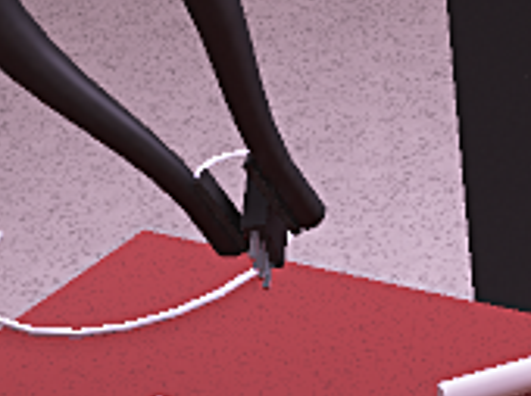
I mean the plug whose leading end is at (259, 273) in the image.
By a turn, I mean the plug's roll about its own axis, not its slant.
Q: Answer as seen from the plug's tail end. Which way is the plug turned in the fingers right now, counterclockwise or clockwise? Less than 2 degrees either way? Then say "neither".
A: Counterclockwise
